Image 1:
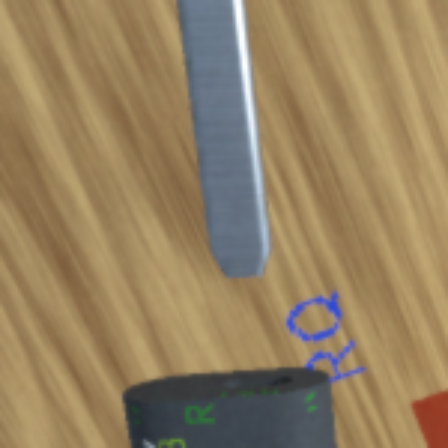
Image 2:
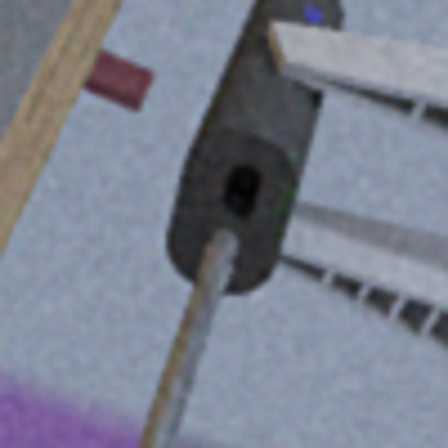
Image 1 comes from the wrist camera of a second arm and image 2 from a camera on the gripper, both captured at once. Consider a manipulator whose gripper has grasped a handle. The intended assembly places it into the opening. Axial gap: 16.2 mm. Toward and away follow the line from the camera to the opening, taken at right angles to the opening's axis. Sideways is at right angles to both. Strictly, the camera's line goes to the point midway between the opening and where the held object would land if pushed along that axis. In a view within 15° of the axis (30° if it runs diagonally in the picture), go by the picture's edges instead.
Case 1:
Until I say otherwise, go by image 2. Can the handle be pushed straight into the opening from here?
Yes. It's lined up and straight, so slide it straight in.
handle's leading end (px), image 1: [244, 276]
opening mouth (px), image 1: [258, 382]
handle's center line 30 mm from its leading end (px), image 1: [218, 58]
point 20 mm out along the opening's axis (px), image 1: [241, 250]
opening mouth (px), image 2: [241, 193]
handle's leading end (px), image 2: [223, 245]
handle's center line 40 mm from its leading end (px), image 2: [168, 406]
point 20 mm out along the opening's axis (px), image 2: [219, 257]
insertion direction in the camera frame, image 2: [-0.02, -0.57, 0.82]
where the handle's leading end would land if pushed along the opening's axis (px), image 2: [241, 193]
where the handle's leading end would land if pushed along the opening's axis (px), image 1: [257, 382]
